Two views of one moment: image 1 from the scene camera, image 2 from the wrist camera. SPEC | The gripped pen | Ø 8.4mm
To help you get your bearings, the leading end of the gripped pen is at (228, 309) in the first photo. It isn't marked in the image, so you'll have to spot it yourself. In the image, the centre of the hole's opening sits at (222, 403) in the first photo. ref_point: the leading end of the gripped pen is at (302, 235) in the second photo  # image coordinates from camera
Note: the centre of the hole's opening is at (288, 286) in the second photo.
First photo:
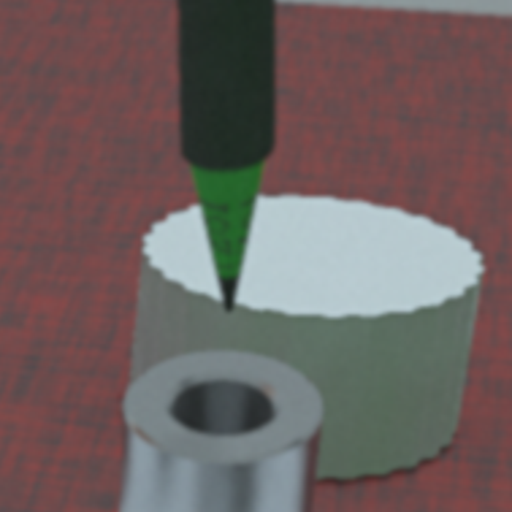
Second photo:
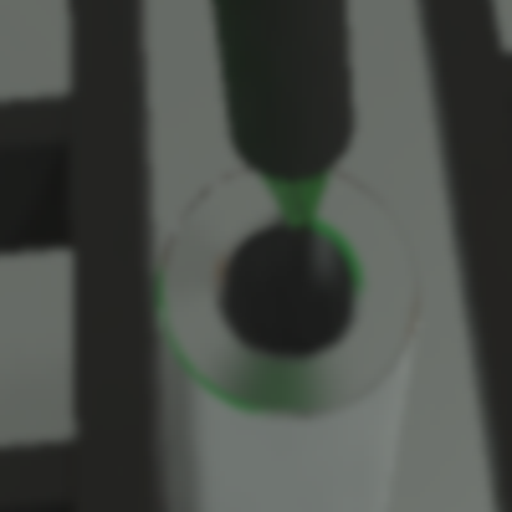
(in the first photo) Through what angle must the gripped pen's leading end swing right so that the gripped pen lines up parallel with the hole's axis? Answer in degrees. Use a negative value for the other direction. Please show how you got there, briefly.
Leading end at (228, 309)
30 mm back along its center line: (226, 33)
If it were straight, that would be at (249, 22)
The difference has a component of 22.2 px left
At about 11.71 px/mm, that's 22.2 / 11.71 = 1.9 mm
Its back end leans asin(1.9 / 30) = 4° that way, so its leading end points right
Answer: -4

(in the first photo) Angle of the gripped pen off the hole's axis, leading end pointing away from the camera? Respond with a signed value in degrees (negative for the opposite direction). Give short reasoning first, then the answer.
Leading end at (228, 309)
30 mm back along its center line: (226, 33)
If it were straight, that would be at (249, 22)
The difference has a component of 10.0 px closer to the camera
At about 5.53 px/mm, that's 10.0 / 5.53 = 1.8 mm
Its back end leans asin(1.8 / 30) = 3° that way, so its leading end points farther from the camera
Answer: 3

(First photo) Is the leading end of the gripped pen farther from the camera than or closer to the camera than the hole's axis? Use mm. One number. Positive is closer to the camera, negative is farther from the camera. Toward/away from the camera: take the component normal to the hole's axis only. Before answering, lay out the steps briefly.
The first photo: leading end at (228, 309), hole at (222, 403)
The second photo: leading end at (302, 235), hole at (288, 286)
Let g be the gap along the axis, d the offset away from the first photo's camera, and s the offset to the right in the first photo
s ≈ -0.1 mm
In the first photo it looks 8.8 mm out along the axis: 0.82 g + 0.57 d = 8.8
In the second photo it looks 0.7 mm across the axis (right is positive): 0.99 d + 0.16 s = 0.7
Solving: g = 10.2 mm, d = 0.7 mm
Answer: -0.7

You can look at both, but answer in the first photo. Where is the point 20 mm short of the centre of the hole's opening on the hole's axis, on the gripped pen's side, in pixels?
(235, 225)

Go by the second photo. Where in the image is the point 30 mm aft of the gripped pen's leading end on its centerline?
(283, 43)

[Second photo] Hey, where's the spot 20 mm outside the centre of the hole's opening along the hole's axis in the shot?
(295, 186)

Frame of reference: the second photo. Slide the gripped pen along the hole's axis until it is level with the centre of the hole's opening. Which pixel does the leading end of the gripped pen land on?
(298, 284)

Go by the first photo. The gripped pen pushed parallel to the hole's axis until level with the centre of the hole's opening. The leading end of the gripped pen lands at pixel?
(222, 398)

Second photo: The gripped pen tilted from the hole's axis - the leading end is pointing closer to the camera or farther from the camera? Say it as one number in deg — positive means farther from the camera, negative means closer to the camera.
-3

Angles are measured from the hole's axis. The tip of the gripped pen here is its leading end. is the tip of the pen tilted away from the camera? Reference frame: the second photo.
no
